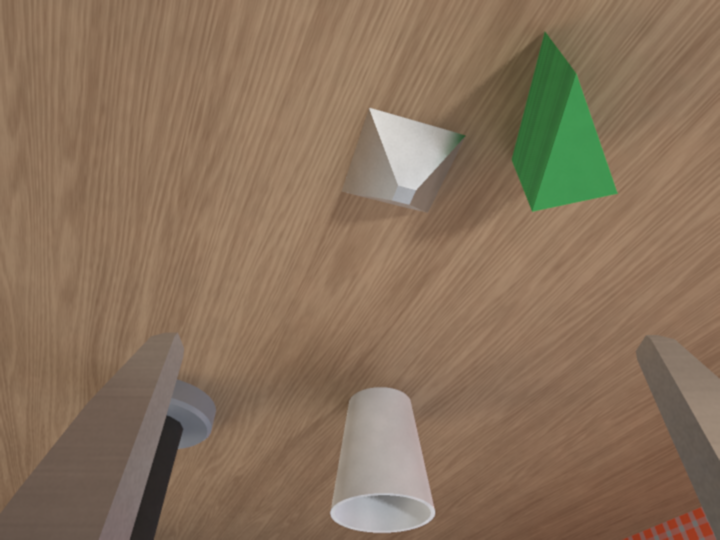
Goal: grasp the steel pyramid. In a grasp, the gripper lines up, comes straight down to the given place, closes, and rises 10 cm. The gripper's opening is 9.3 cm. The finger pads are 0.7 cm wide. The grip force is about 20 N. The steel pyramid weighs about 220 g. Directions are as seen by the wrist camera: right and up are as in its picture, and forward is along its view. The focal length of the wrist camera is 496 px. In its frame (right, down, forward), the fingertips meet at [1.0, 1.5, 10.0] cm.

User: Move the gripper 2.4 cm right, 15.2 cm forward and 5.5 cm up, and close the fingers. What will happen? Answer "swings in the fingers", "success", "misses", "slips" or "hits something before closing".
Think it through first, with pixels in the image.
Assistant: Open fingertips: [335, 191] and [518, 191]
Their height above the table: 1.7 cm
Way in: clear.
The fingers overlap it by 1.0 cm from their tips.
They meet a corner or a slope.
That's too steep for friction to hold.
Answer: slips

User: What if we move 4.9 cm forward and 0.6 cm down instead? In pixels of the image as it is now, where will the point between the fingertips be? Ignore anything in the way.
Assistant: [393, 336]

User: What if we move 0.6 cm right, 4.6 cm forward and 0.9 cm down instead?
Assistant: [416, 350]

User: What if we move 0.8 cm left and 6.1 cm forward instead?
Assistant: [367, 314]

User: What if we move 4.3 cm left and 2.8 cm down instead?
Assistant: [196, 482]
